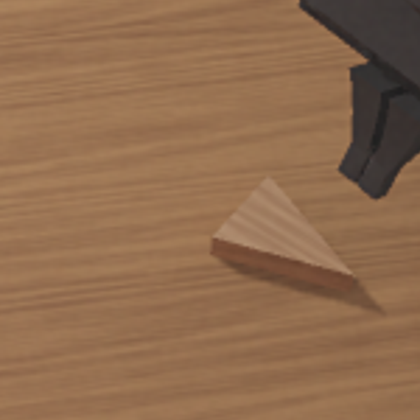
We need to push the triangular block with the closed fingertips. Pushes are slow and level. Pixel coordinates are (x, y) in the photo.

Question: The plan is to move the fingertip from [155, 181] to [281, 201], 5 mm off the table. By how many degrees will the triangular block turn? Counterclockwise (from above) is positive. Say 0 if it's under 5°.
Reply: -40
